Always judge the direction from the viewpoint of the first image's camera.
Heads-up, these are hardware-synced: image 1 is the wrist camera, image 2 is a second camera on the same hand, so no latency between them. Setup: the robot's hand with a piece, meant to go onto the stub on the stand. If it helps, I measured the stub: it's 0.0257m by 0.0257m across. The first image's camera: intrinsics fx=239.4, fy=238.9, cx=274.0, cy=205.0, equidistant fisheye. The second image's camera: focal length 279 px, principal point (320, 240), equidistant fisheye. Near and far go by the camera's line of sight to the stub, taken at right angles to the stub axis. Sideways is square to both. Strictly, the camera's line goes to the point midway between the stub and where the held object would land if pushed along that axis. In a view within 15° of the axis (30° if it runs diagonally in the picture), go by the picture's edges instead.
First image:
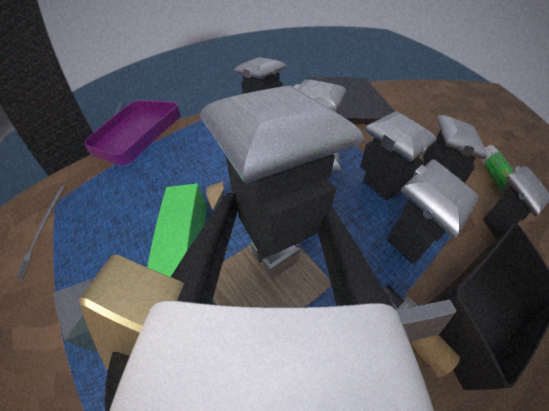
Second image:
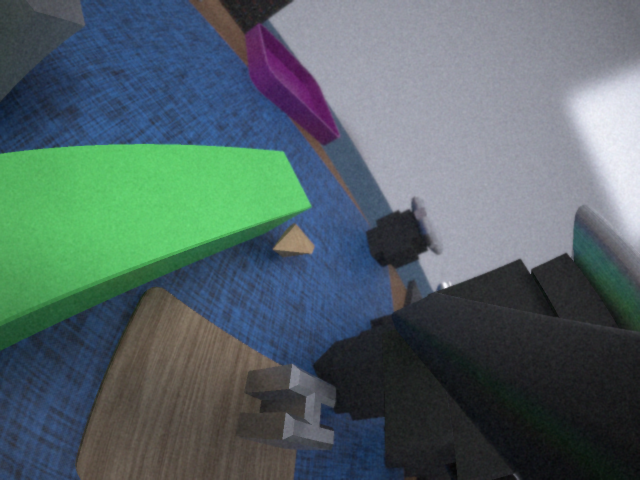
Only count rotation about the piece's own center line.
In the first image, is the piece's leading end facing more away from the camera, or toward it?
away

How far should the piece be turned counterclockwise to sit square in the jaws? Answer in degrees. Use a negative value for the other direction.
-29
